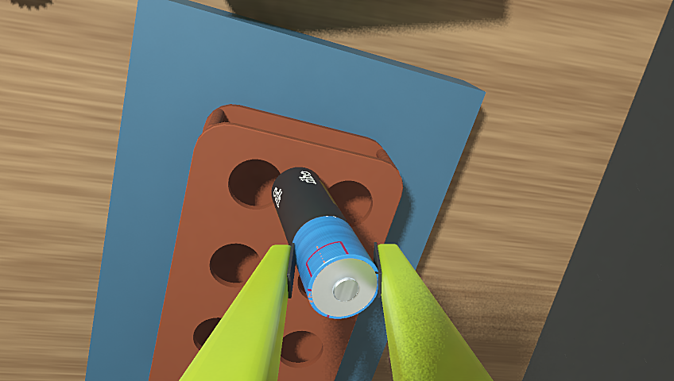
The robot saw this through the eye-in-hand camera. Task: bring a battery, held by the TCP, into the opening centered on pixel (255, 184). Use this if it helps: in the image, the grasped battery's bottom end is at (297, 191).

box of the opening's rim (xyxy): [228, 159, 283, 209]
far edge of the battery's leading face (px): (297, 214)
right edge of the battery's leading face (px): (322, 189)
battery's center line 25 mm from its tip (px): (310, 218)
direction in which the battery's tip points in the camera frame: [-0.26, -0.38, 0.89]
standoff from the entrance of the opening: 10.5 mm
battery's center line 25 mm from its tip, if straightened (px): (300, 218)
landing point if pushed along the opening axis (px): (296, 181)
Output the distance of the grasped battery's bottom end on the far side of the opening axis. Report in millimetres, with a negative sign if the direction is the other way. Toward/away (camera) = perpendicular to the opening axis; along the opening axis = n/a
-1.1
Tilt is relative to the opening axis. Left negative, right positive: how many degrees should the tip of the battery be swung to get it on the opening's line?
8.0°
